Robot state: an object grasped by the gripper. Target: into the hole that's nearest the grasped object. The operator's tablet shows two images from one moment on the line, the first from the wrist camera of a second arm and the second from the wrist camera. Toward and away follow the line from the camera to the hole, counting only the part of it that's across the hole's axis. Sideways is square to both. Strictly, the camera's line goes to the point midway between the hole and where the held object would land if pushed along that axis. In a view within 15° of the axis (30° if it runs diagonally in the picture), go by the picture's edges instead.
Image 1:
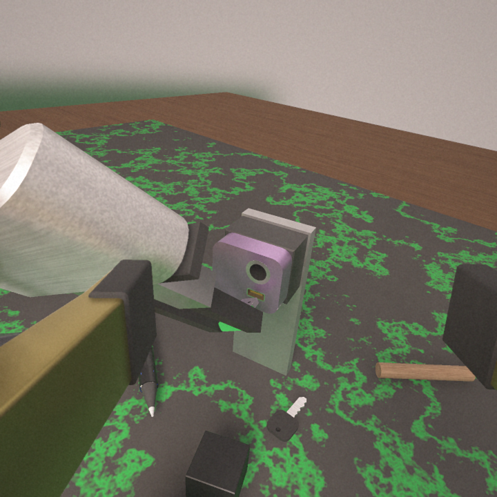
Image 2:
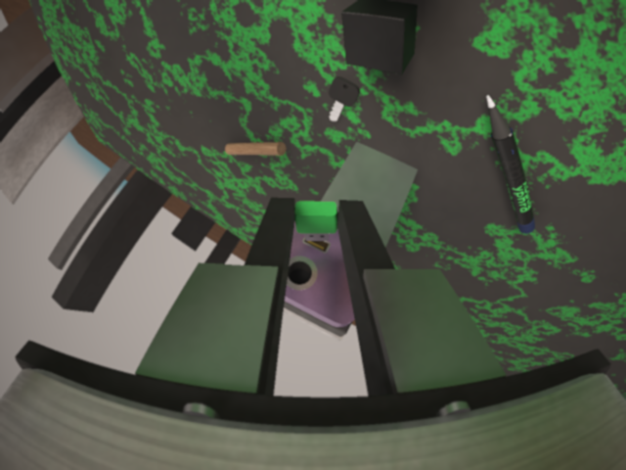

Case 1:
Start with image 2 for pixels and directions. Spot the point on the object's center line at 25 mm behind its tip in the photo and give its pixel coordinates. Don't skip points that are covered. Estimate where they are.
(316, 213)

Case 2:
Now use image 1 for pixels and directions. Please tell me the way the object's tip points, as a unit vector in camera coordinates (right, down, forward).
[0.41, -0.42, 0.81]

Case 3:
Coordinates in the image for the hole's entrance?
(255, 294)

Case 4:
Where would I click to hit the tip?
(250, 300)

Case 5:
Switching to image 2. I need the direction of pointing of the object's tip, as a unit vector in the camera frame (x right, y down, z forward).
[0.02, 0.43, 0.90]

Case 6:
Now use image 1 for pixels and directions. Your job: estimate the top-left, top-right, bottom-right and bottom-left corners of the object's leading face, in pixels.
(242, 298), (257, 297), (259, 302), (244, 304)

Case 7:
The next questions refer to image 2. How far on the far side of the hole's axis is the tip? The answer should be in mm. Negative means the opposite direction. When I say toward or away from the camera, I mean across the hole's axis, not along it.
0.1

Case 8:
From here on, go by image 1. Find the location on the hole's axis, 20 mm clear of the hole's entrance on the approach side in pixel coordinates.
(242, 310)

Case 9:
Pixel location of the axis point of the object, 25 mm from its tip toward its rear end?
(234, 321)

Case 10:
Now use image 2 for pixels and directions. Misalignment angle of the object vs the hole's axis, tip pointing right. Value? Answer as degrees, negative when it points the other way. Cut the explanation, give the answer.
4

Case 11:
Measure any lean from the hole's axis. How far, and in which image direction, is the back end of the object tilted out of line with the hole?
4° to the left

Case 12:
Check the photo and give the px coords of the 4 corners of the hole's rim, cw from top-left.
(308, 233), (329, 244), (325, 252), (303, 241)

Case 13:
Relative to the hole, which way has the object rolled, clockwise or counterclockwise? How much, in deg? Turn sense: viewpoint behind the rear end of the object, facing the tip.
Counterclockwise, 26 degrees

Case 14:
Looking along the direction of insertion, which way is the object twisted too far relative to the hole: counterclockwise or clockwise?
counterclockwise

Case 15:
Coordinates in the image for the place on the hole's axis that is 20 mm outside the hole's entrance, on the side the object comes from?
(318, 226)

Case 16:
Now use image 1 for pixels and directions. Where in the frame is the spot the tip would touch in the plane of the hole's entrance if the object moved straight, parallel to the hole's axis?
(255, 294)

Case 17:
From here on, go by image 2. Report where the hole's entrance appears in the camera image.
(316, 242)

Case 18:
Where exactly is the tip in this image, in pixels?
(317, 236)

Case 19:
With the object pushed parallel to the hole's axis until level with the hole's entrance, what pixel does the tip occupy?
(316, 242)

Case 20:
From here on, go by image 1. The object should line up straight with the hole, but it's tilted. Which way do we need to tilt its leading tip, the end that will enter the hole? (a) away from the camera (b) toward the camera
b
